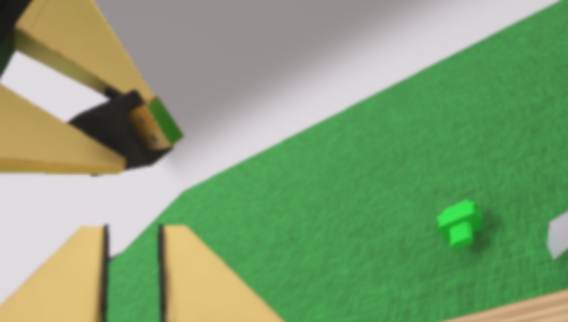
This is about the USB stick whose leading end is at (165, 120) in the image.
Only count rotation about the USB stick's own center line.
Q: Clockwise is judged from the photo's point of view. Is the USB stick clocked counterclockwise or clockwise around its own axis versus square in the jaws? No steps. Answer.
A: clockwise

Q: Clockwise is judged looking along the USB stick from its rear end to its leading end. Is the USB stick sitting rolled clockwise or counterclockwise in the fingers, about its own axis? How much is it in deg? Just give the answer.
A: 20° counterclockwise

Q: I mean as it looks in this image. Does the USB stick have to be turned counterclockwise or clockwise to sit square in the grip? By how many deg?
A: 20° counterclockwise

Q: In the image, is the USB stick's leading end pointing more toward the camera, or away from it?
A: toward

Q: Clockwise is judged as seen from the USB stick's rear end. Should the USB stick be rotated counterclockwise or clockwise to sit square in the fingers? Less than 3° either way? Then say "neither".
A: clockwise
